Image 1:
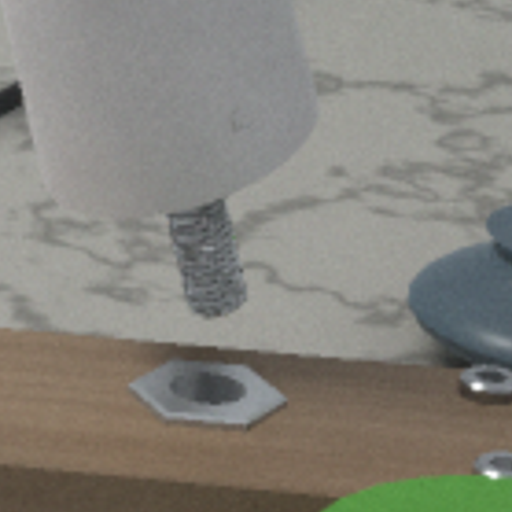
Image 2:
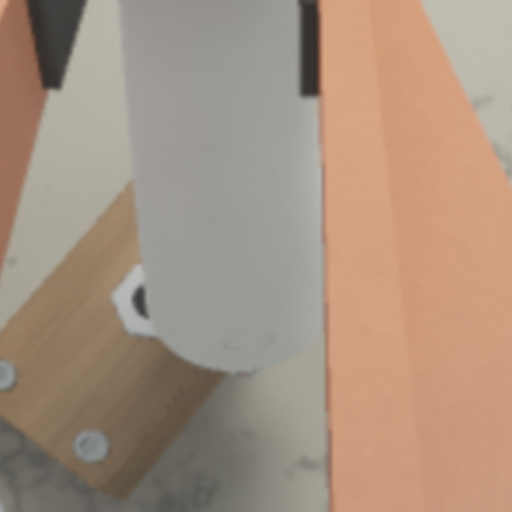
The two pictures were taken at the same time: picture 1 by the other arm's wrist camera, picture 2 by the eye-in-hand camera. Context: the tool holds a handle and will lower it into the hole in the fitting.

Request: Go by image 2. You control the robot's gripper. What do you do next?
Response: Swing the handle's rear end 22° down in the image, pivoting on its tip. Move the handle 15.1 mm left and 10.3 mm up in the image. Then push it straight in.
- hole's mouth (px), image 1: [208, 388]
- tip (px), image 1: [218, 301]
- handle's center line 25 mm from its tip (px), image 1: [162, 75]
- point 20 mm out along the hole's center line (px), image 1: [236, 178]
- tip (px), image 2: [244, 363]
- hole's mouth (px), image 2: [153, 300]
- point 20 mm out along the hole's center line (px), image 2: [131, 266]
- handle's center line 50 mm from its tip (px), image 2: [224, 151]
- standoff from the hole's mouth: 1.2 mm
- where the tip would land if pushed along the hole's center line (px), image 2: [245, 364]
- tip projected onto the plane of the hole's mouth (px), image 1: [217, 312]
